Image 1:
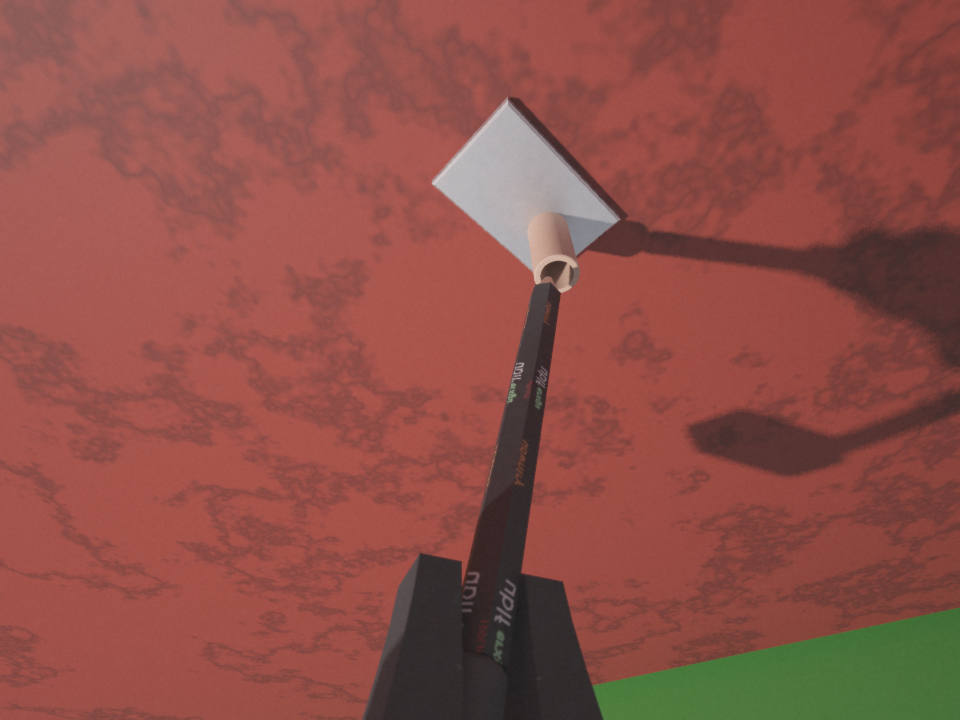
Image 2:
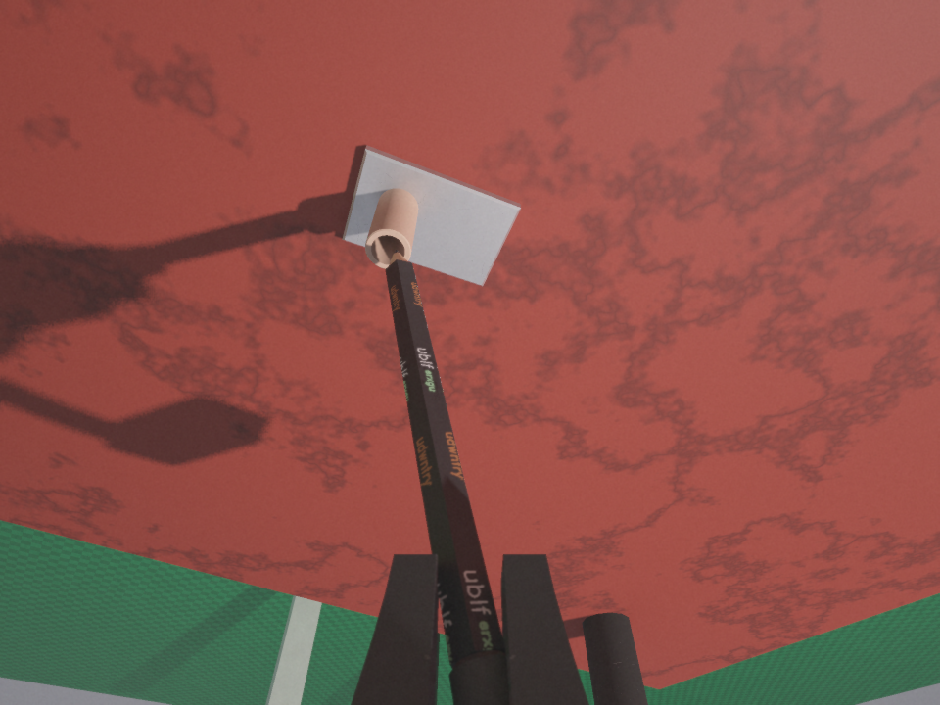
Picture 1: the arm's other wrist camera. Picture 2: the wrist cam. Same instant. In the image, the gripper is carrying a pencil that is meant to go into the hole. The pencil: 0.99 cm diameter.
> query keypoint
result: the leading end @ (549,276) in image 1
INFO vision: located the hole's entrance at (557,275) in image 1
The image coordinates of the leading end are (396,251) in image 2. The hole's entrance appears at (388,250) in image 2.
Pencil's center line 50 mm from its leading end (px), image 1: (532,363)
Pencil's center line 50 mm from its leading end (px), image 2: (415,347)
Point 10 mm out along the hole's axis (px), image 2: (384,266)
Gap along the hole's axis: 1.4 mm
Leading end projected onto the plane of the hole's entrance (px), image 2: (396,249)
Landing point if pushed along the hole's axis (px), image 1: (548,273)
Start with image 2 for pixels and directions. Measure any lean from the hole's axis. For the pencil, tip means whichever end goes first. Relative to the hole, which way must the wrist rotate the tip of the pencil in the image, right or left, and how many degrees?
Right, 12 degrees
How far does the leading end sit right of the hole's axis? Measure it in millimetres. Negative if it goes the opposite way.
2.6
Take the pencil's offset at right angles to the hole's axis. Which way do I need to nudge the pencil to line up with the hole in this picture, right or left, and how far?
Left, 2.6 mm
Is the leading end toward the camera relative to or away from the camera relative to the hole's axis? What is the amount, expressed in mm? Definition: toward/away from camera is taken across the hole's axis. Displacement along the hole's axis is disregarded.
Toward, 1.3 mm
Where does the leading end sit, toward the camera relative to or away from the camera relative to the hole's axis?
Toward
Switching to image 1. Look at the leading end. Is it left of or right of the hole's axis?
Left
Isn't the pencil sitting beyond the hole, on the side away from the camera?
No
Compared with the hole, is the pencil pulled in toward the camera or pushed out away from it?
Pulled in
